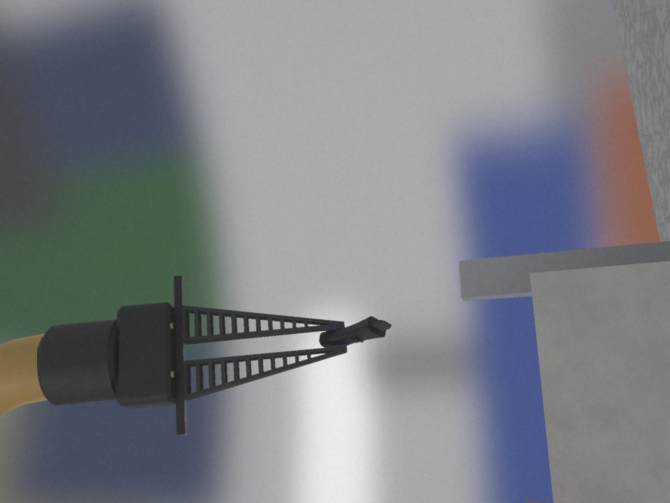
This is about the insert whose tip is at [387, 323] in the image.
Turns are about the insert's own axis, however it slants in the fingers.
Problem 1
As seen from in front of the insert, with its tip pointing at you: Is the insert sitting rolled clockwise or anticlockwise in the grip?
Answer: clockwise
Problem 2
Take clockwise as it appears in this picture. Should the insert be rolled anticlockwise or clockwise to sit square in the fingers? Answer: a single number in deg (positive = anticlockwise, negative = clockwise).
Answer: +20
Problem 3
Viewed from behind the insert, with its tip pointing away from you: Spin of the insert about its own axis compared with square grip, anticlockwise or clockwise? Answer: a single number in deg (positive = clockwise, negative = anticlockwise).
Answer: -20
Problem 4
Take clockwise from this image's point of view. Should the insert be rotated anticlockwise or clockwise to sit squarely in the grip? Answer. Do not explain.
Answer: anticlockwise
